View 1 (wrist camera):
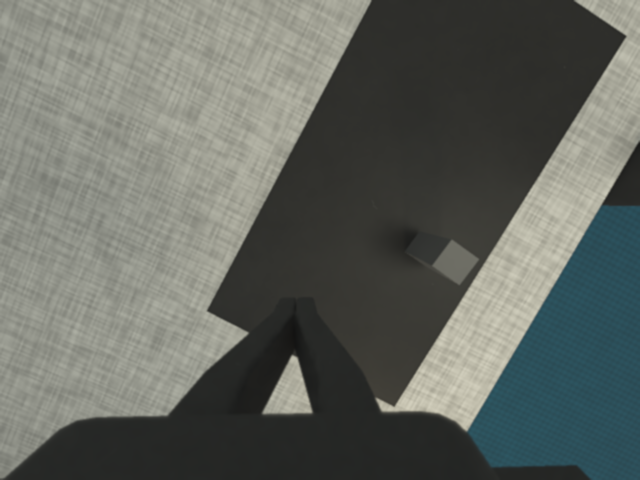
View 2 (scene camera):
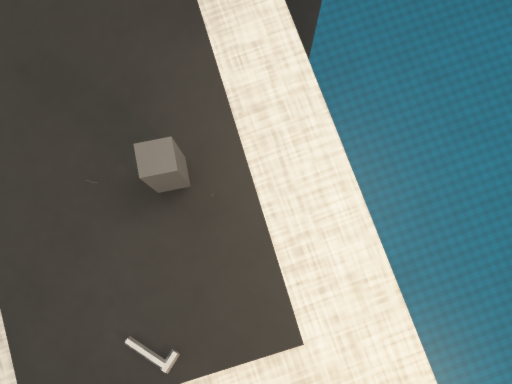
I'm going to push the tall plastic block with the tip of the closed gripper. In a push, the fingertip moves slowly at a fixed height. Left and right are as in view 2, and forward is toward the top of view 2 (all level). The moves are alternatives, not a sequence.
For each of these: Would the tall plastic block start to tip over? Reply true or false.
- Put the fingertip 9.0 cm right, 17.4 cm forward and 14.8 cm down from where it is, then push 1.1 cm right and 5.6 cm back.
true
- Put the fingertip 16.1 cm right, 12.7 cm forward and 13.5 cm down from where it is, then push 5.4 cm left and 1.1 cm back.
true
